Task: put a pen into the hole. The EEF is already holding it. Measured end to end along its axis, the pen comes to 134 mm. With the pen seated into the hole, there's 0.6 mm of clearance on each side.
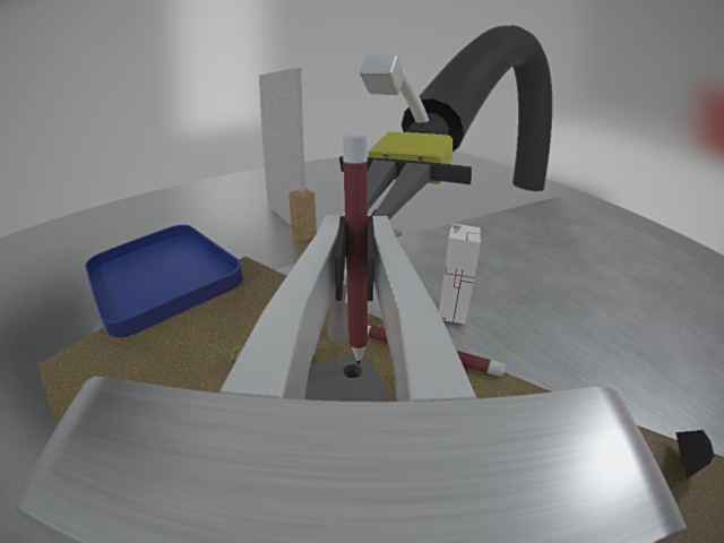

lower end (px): (358, 364)
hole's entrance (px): (352, 370)
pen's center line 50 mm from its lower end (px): (357, 295)
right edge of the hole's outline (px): (362, 370)
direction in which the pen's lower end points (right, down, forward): [0.01, 0.89, 0.47]
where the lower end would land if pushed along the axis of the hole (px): (358, 370)
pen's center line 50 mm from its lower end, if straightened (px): (358, 296)
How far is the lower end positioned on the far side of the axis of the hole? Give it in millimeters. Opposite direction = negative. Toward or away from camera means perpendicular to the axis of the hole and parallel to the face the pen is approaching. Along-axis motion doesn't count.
0
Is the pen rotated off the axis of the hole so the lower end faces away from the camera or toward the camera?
toward
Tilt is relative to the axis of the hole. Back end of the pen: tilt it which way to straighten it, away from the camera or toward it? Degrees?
Toward the camera, 2.0°
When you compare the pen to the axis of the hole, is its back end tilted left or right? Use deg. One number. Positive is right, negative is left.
-0.8
